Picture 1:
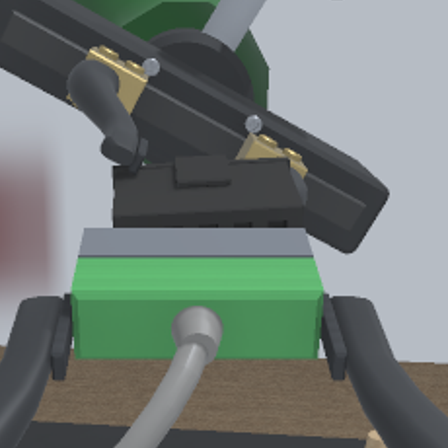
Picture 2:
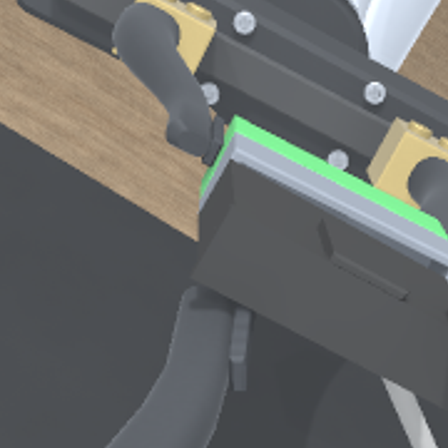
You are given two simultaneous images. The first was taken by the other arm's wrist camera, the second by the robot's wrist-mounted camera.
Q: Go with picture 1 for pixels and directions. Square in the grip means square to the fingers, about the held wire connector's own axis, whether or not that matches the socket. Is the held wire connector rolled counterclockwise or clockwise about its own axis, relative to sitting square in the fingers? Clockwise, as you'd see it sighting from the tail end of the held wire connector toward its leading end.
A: clockwise
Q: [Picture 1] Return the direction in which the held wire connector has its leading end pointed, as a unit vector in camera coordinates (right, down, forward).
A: [0.03, 0.48, -0.87]
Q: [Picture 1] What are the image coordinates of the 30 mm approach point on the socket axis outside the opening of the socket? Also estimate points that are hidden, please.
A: (191, 194)
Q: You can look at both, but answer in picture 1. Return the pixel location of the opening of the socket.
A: (194, 259)
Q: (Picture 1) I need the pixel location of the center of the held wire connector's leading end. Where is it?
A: (208, 233)
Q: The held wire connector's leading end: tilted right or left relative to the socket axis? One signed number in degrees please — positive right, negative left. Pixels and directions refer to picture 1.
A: 1.6
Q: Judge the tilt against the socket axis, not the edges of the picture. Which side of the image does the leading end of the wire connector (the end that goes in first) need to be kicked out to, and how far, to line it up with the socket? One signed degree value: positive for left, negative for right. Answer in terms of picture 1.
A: 1.6°
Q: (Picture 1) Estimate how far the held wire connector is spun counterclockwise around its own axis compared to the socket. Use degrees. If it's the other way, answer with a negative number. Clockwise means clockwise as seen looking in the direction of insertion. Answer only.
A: -2.6
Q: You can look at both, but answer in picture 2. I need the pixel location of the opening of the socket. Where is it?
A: (333, 243)
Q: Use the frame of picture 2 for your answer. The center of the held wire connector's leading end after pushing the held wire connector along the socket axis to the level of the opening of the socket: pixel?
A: (320, 228)
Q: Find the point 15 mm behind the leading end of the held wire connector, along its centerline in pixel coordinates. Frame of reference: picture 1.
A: (203, 201)
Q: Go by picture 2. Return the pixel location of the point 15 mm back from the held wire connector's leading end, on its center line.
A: (336, 284)
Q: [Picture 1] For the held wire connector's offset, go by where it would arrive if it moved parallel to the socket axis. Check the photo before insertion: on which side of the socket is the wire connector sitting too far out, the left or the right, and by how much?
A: The right, 2.7 mm
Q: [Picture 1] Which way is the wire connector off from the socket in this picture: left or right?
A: right
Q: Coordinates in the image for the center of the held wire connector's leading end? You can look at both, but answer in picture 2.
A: (324, 246)
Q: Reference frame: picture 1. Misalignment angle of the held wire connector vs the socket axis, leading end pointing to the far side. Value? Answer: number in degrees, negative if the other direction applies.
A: 0.0
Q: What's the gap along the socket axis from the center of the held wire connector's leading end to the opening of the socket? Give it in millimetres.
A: 8.4 mm
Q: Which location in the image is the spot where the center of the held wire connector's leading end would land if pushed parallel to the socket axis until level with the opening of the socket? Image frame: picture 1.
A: (210, 253)
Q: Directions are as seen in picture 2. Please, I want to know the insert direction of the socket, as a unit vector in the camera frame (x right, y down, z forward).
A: [-0.09, -0.35, 0.93]
